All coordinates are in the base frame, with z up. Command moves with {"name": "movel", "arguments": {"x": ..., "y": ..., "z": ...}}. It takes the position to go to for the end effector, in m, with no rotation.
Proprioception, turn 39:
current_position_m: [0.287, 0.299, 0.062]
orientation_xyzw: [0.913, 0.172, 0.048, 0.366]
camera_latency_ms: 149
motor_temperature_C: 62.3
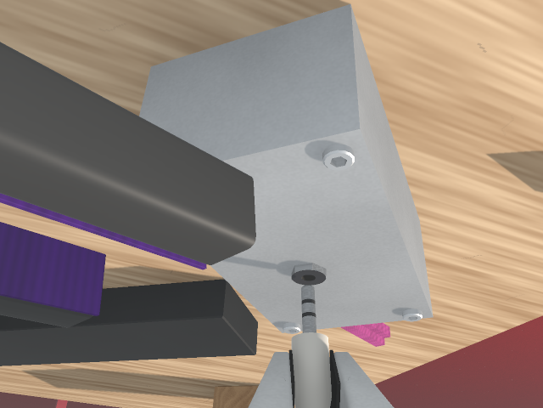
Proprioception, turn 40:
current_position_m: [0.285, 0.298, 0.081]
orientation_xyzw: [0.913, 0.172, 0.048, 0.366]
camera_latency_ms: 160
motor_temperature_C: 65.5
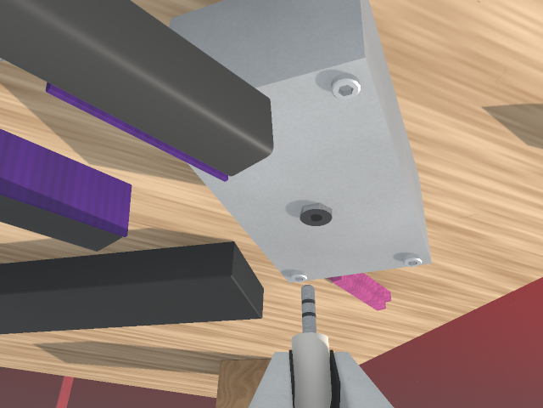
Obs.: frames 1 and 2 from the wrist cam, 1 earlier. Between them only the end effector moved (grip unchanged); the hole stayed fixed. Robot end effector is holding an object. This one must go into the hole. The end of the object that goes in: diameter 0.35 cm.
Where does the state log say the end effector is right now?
[0.285, 0.298, 0.081]

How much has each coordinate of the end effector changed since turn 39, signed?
[-0.002, -0.001, 0.019]

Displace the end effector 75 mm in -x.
{"name": "movel", "arguments": {"x": 0.210, "y": 0.298, "z": 0.081}}
